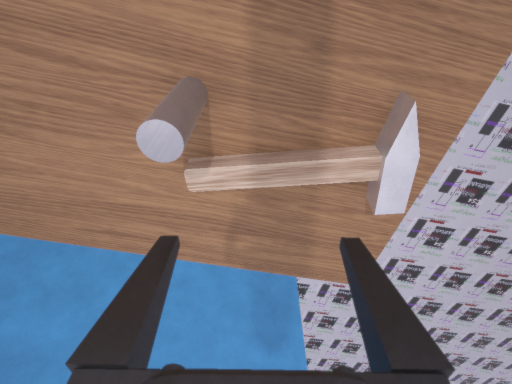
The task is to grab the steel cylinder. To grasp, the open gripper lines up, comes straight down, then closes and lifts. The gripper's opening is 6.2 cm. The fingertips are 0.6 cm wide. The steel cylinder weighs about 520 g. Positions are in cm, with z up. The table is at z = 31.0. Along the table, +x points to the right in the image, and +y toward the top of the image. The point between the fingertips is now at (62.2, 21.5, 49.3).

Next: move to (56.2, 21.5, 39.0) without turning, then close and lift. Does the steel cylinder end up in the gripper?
Yes
